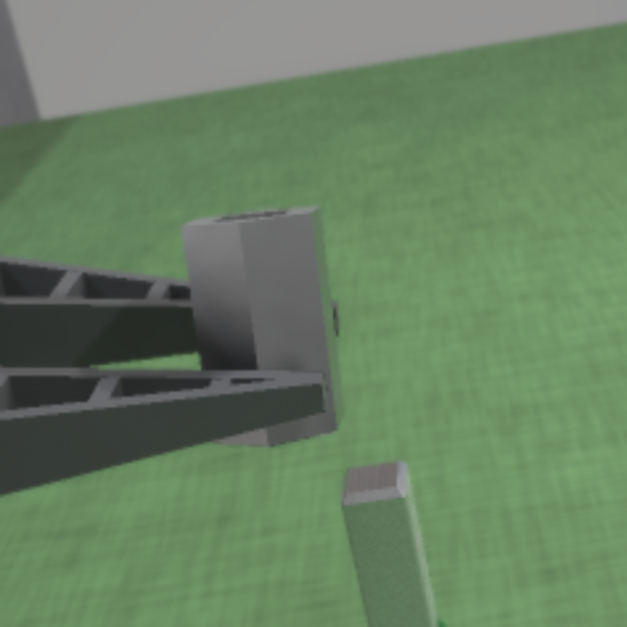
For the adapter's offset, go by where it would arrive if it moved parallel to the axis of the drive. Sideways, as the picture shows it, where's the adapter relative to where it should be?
Too far left

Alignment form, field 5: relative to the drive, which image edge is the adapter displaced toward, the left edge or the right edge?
Left edge

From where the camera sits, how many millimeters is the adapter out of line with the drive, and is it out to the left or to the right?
15.2 mm, to the left

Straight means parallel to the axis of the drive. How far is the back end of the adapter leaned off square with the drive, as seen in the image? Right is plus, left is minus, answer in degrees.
5°

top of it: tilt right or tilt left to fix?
left

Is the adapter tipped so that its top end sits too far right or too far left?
right

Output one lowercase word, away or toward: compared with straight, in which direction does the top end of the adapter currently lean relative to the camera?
away

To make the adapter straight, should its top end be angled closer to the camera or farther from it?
It should be angled closer to the camera.
